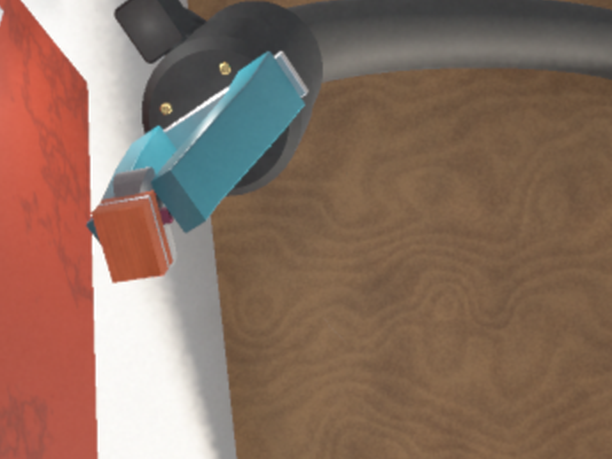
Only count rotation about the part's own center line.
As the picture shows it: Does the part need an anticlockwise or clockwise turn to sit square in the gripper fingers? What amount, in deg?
Anticlockwise, 22°
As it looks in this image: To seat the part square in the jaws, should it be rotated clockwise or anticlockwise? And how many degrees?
Anticlockwise, 22°
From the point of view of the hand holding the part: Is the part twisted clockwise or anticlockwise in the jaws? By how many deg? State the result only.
Anticlockwise, 22°
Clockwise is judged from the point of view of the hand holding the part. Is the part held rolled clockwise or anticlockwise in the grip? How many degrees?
Anticlockwise, 22°
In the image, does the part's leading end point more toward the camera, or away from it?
Toward
